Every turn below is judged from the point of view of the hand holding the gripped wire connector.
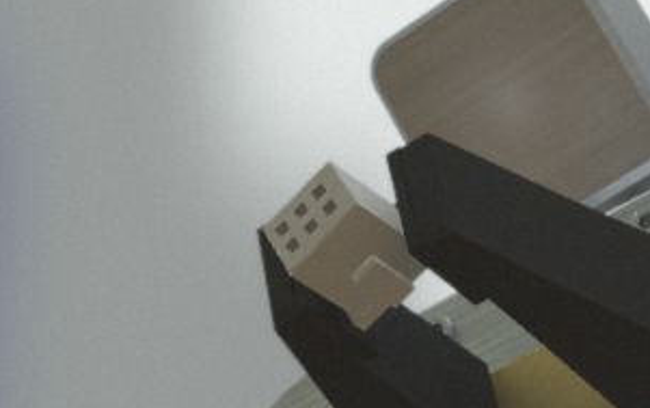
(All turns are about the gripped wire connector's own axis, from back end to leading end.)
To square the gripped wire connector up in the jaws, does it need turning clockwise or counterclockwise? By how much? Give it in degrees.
counterclockwise, 18 degrees
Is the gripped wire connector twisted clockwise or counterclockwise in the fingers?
clockwise
